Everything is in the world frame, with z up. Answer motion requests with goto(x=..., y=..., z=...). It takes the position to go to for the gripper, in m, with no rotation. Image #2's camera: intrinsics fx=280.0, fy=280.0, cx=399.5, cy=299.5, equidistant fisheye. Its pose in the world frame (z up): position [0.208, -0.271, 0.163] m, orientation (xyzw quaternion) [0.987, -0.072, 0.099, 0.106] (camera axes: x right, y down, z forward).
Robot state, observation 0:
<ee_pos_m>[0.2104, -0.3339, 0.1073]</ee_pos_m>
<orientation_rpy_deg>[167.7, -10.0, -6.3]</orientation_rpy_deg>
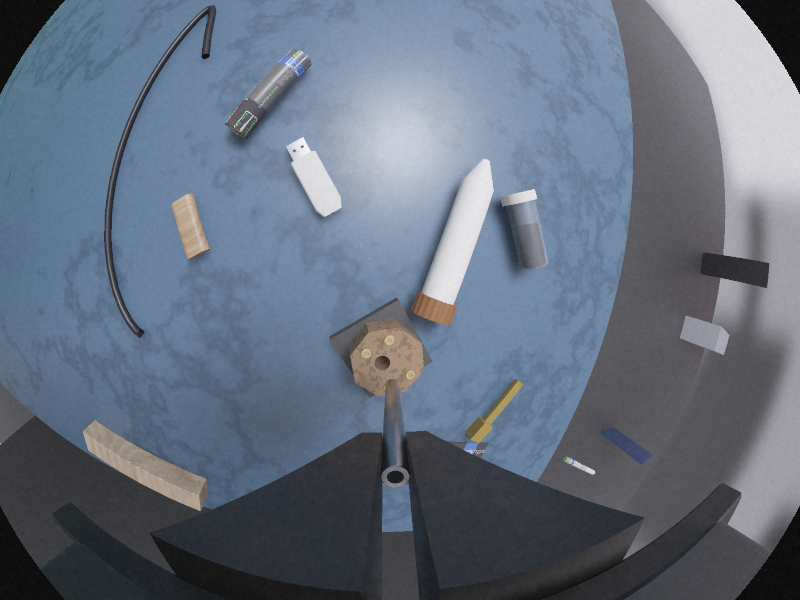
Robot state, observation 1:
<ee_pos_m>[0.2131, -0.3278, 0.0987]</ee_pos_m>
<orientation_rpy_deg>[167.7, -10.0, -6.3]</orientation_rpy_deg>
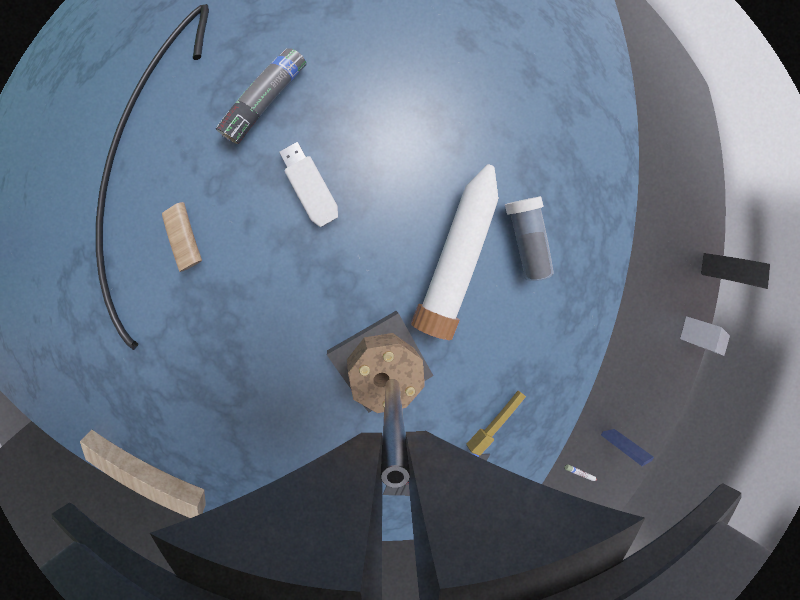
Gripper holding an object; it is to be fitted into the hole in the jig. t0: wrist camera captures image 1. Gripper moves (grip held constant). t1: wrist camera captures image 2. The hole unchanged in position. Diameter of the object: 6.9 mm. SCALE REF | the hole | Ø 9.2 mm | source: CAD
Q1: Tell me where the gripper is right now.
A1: [0.2131, -0.3278, 0.0987]

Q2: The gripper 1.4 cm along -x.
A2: goto(x=0.1991, y=-0.3278, z=0.0987)
